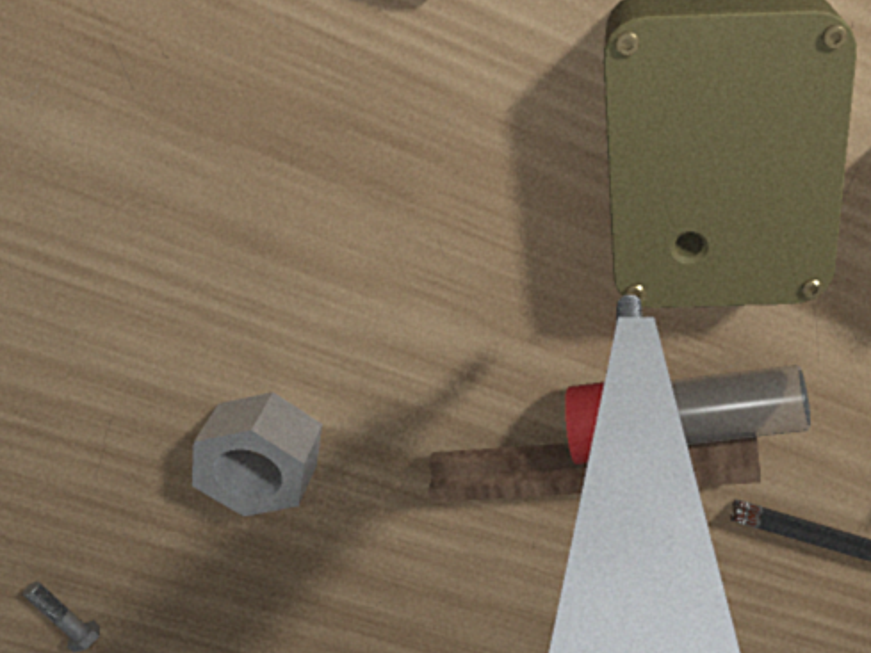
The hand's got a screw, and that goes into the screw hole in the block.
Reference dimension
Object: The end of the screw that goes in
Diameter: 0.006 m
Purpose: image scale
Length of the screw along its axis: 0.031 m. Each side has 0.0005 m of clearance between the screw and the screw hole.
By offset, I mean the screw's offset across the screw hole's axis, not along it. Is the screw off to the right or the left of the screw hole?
It's off to the left.

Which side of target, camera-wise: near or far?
Far.

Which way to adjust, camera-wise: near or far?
Near.
